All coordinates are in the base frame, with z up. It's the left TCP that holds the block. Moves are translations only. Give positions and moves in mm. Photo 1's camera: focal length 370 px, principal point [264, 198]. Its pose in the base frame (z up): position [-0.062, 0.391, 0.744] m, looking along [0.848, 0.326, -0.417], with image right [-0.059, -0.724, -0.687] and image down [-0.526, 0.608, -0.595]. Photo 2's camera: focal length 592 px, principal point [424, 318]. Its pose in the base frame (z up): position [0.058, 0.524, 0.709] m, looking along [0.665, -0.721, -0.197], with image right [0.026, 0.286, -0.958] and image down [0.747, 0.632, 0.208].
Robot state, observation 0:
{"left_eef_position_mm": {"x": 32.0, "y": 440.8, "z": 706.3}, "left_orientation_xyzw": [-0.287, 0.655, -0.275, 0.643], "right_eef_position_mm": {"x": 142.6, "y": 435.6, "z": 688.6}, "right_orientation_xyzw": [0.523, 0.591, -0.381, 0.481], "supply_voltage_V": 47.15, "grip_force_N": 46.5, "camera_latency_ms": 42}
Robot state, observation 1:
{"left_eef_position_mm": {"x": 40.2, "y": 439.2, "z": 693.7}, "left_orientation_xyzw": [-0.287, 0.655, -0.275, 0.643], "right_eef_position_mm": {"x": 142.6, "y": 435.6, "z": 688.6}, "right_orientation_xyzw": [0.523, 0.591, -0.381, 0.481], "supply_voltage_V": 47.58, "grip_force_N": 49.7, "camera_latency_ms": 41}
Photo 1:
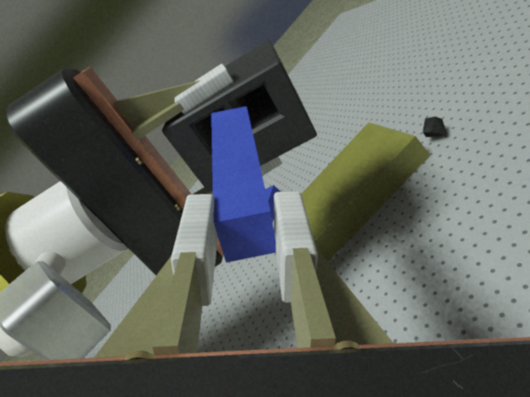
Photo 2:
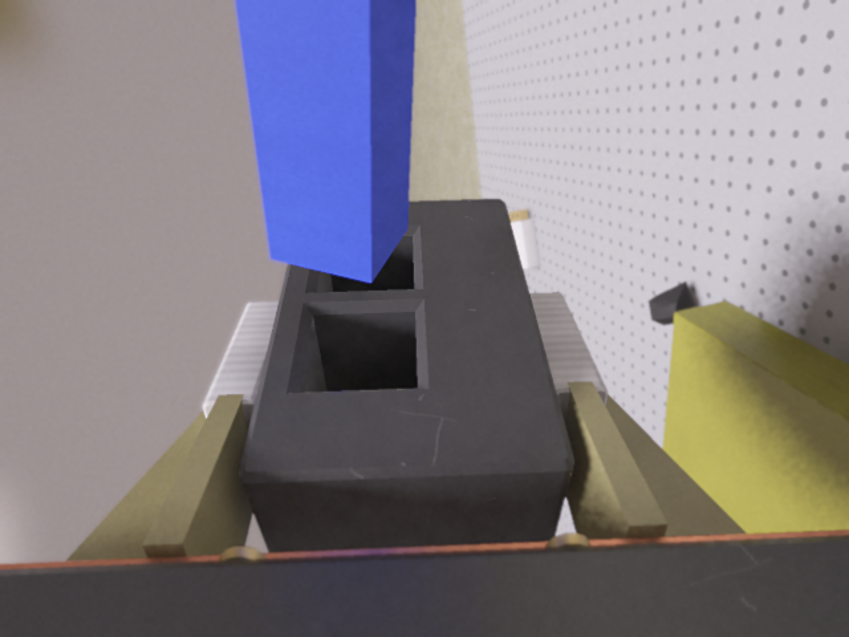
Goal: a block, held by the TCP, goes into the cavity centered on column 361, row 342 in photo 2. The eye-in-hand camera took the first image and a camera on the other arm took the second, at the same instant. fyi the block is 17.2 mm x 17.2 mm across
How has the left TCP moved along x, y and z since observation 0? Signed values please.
{"x": 8.2, "y": -1.6, "z": -12.6}

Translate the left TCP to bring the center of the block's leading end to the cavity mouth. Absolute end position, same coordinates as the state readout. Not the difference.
{"x": 52.4, "y": 450.7, "z": 694.2}
